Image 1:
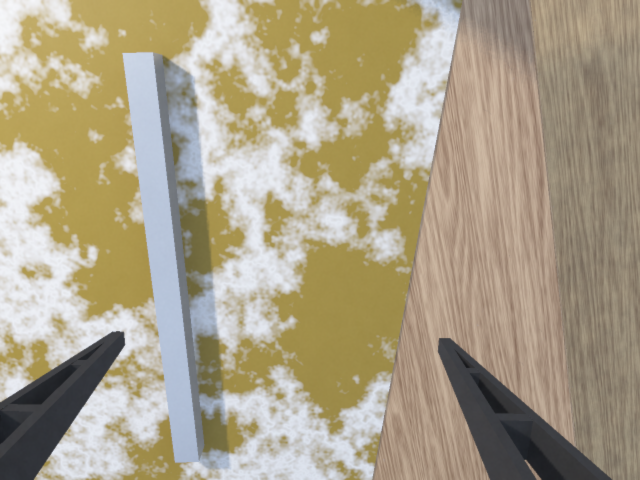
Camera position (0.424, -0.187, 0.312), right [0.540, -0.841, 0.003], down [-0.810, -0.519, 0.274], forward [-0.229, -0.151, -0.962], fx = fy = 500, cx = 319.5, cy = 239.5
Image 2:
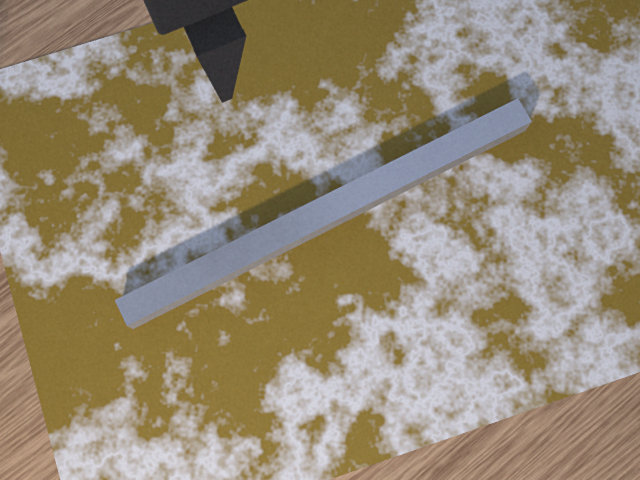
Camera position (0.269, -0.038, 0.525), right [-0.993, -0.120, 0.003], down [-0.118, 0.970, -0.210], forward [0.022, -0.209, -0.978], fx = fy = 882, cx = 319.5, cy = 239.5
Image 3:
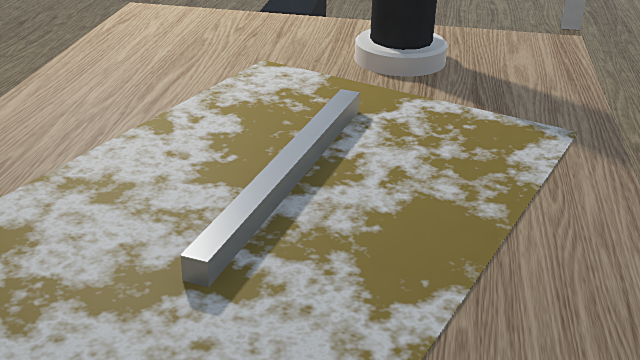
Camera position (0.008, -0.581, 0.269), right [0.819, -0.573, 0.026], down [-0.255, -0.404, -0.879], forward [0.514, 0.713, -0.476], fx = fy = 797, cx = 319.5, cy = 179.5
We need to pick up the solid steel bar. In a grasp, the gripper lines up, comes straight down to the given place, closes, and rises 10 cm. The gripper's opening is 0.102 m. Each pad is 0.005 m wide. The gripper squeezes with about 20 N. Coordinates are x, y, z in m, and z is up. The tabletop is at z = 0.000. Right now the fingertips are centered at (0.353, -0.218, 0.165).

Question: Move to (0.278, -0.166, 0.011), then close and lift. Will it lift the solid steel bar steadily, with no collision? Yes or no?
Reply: Yes
